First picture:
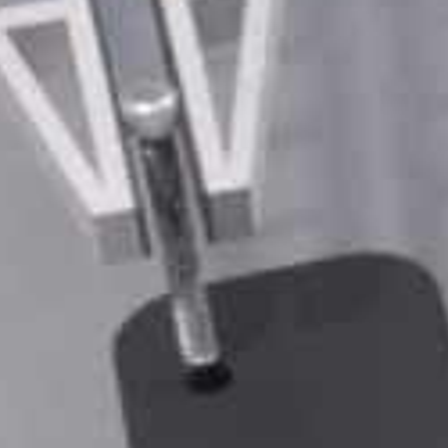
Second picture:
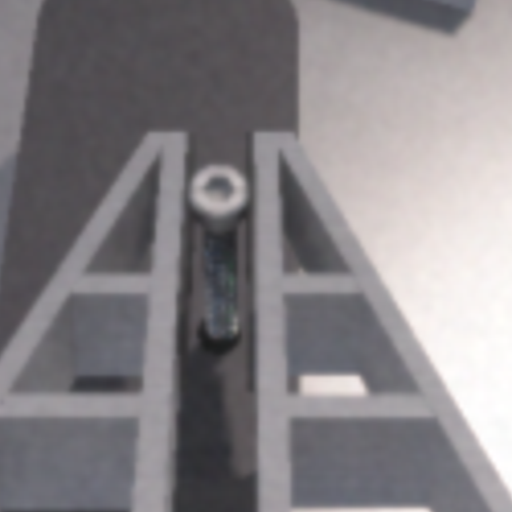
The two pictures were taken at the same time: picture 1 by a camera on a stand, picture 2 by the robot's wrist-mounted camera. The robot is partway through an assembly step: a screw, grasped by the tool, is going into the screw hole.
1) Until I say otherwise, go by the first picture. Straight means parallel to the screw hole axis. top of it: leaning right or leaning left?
right
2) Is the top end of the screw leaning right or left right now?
Right
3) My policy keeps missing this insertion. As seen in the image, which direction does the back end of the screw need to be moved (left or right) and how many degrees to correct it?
Left, 2 degrees
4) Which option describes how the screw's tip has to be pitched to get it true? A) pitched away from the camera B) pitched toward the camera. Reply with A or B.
A
